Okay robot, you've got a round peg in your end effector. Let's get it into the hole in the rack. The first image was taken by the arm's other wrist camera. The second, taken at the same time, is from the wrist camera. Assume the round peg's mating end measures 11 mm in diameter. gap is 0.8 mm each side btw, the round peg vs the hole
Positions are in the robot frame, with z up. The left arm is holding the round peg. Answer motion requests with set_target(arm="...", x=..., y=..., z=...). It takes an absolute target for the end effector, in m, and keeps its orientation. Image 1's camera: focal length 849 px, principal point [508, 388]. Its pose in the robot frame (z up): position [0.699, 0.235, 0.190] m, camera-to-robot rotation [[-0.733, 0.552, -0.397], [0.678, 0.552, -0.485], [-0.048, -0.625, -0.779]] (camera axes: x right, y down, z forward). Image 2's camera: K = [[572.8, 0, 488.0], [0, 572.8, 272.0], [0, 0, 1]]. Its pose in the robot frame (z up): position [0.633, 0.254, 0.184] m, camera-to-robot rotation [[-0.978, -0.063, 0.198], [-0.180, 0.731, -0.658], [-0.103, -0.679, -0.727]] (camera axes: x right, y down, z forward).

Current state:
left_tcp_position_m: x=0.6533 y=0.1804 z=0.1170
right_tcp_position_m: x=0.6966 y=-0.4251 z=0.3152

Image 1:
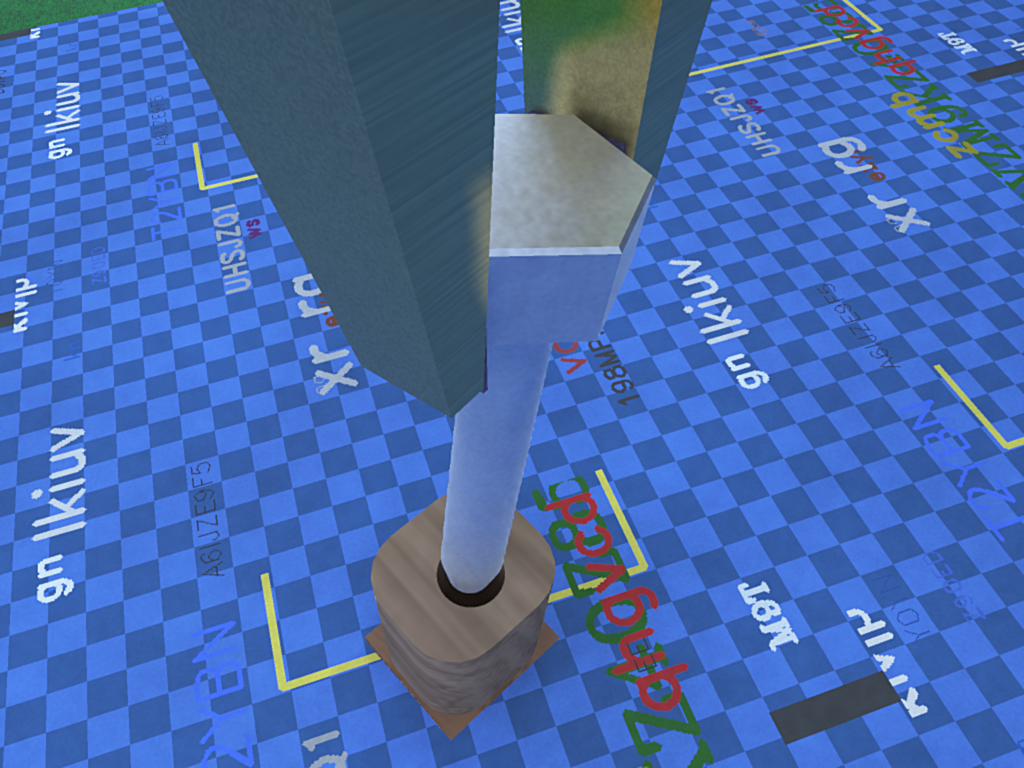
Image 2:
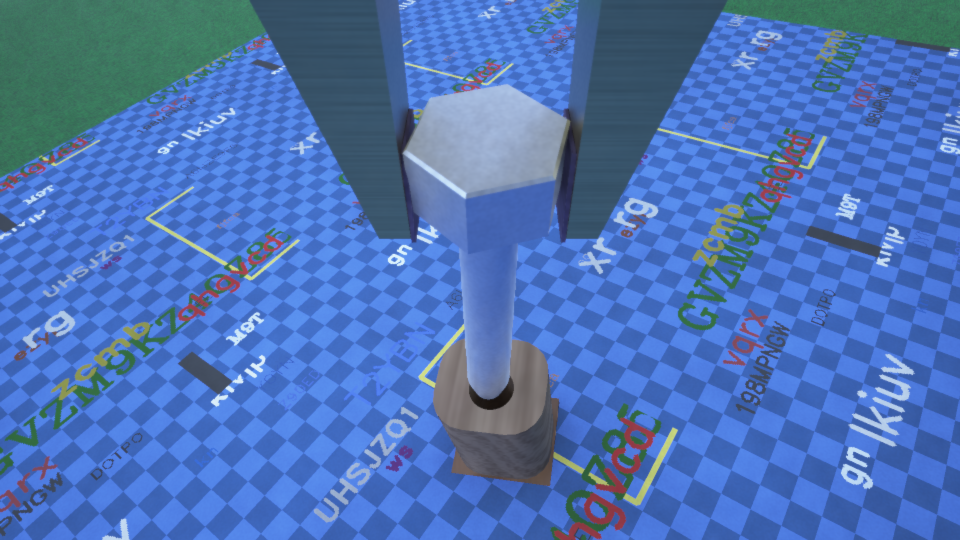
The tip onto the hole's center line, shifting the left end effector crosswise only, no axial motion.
set_target(arm="left", x=0.6528, y=0.1802, z=0.1170)

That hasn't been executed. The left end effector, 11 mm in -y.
set_target(arm="left", x=0.6533, y=0.1694, z=0.1170)
